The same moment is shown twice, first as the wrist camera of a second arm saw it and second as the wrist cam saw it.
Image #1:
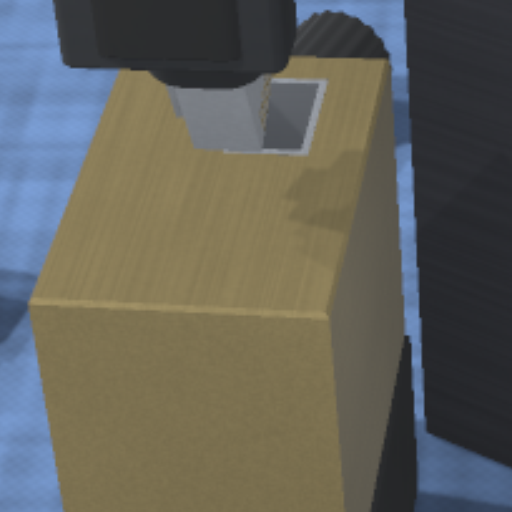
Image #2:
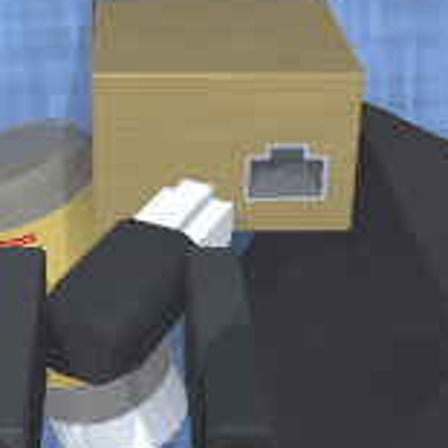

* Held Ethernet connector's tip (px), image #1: (235, 98)
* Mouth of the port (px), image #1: (276, 115)
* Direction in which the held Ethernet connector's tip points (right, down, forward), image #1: [0.15, 0.43, 0.89]
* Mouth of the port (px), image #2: (285, 178)
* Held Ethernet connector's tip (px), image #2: (198, 212)
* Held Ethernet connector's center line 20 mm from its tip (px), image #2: (142, 275)
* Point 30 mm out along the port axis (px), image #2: (314, 273)
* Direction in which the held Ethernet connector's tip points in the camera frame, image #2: [0.46, -0.37, 0.80]
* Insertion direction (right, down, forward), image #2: [0.00, -0.40, 0.92]
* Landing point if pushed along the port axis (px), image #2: (193, 176)
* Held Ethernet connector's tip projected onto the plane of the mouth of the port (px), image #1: (246, 203)
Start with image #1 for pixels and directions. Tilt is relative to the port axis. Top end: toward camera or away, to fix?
away
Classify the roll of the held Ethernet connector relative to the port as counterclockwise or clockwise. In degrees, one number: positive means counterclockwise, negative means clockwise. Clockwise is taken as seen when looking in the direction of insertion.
0
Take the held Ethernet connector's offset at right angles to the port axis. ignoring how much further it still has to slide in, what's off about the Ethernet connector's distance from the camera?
it's too close
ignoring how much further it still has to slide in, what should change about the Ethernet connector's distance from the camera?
make it farther
